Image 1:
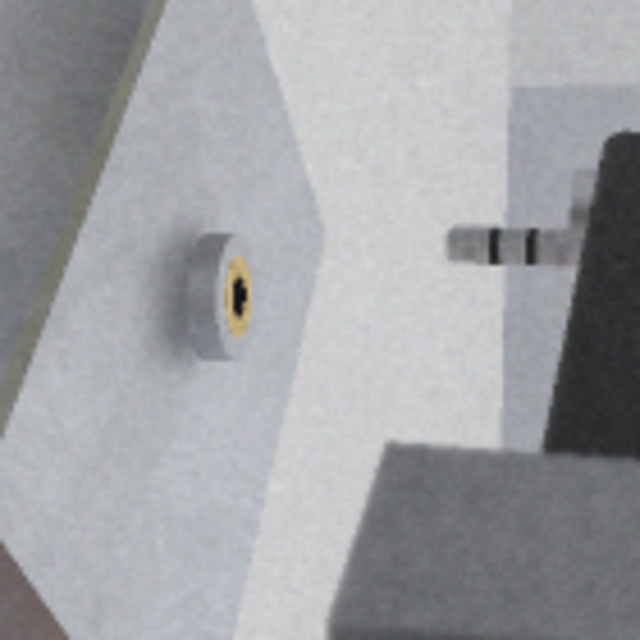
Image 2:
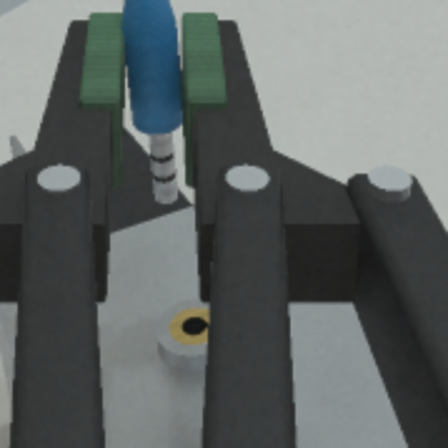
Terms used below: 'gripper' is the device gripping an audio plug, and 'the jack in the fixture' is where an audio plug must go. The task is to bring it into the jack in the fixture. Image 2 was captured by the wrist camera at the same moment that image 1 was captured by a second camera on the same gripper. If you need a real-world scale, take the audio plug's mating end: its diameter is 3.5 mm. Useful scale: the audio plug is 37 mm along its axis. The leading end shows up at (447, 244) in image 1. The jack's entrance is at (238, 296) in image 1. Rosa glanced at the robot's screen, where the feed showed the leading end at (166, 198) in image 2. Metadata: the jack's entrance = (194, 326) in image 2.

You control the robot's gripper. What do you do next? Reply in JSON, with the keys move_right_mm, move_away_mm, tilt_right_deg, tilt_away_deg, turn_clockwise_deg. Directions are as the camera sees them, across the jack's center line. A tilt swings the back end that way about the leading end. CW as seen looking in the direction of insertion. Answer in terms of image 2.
{"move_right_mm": 1.6, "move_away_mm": -5.8, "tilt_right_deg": -1, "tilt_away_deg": 3, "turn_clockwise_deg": 0}
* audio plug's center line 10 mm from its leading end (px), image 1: (553, 247)
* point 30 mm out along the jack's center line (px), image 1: (564, 291)
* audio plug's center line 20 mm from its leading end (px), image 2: (154, 83)
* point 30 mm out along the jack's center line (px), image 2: (171, 152)
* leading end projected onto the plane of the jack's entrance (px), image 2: (180, 300)
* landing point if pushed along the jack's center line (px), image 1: (252, 248)

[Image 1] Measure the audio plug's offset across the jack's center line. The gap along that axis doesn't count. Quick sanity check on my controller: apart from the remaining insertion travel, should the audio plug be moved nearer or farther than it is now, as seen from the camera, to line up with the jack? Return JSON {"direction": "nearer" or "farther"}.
{"direction": "nearer"}

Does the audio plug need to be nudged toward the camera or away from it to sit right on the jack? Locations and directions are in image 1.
Toward it

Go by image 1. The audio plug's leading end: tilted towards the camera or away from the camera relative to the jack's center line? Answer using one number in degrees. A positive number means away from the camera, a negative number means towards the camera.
2

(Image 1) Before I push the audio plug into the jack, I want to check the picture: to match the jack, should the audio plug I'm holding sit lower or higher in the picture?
lower

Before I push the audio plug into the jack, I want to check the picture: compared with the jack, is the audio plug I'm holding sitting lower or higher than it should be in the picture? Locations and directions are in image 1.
higher
